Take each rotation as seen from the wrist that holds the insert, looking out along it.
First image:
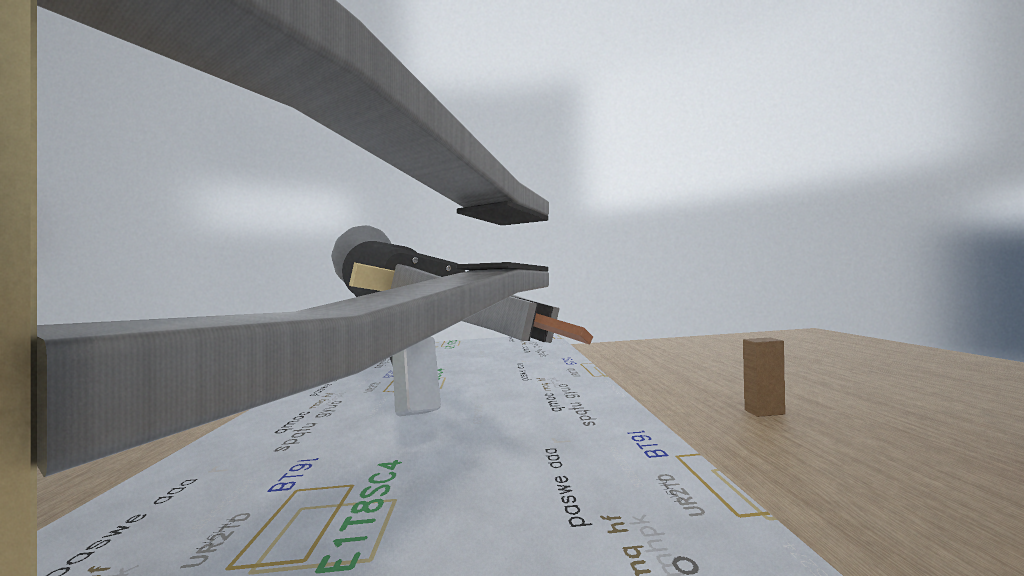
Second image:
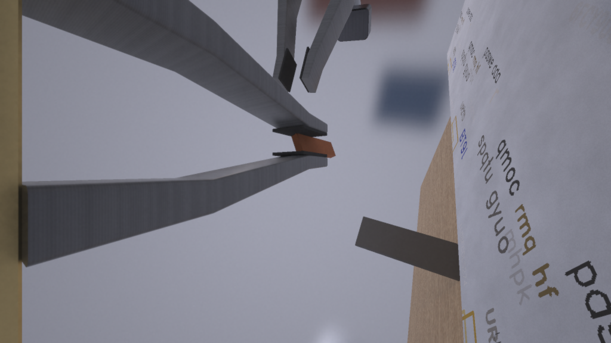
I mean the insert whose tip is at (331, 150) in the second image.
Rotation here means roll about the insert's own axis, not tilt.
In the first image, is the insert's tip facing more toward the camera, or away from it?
Toward

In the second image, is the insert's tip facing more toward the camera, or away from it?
Away

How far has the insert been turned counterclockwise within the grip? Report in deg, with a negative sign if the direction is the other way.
21
